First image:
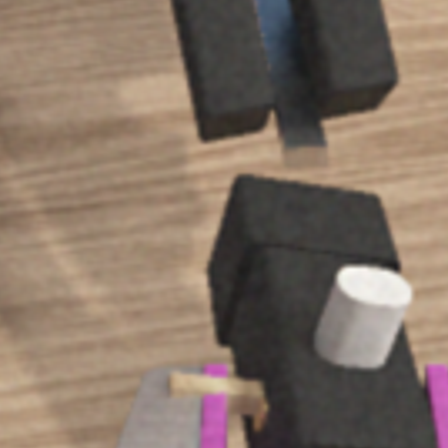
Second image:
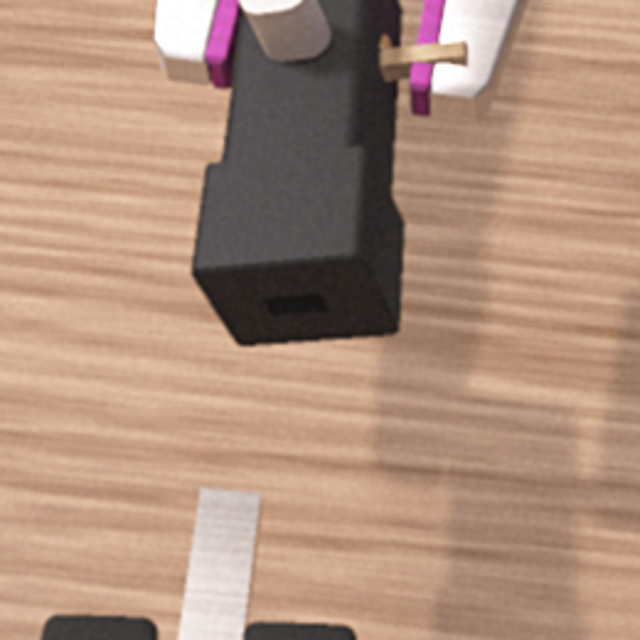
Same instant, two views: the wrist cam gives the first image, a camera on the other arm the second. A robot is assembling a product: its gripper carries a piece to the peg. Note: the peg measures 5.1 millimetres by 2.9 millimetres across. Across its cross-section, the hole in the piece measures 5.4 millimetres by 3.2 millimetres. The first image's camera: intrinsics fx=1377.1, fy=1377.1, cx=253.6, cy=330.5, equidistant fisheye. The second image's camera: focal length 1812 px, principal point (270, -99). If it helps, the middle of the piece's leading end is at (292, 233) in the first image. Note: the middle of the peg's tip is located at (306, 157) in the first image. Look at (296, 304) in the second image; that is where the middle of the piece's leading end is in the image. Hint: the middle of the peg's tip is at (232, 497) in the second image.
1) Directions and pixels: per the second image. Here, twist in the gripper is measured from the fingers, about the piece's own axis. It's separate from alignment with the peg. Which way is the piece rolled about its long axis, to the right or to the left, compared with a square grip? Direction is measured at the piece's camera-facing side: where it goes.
Left
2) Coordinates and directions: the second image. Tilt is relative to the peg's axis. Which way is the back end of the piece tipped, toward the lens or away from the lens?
Away from the lens
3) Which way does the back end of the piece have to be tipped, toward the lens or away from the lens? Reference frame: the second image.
Toward the lens
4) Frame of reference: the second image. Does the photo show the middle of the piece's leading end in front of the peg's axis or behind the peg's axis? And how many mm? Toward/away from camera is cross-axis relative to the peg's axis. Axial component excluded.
2.4 mm in front
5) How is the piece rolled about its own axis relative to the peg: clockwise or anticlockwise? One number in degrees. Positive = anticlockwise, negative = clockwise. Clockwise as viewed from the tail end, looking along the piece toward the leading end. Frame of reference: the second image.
-15
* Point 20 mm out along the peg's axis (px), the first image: (329, 260)
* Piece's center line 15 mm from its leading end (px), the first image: (312, 327)
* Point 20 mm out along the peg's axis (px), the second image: (260, 288)
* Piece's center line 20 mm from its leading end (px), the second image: (313, 124)
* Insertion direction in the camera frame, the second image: [-0.12, 0.75, -0.65]
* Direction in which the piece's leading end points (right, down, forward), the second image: [-0.09, 0.73, -0.67]
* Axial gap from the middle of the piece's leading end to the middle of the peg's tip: 17.5 mm
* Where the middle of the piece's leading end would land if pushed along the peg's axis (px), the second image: (273, 491)
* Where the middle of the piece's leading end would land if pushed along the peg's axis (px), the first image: (275, 145)
